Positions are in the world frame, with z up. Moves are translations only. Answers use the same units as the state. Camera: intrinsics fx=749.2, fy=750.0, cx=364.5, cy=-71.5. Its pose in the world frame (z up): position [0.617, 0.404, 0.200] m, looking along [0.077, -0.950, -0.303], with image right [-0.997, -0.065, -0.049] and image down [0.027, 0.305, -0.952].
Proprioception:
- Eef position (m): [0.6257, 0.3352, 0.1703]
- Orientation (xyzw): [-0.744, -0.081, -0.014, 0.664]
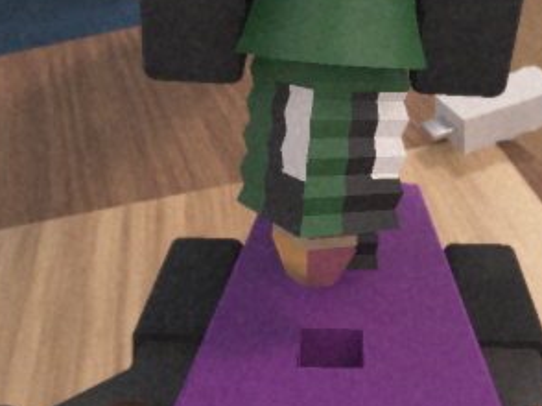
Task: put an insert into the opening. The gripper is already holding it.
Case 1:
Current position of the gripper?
[0.6257, 0.3352, 0.1703]
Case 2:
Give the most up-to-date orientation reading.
[-0.744, -0.081, -0.014, 0.664]
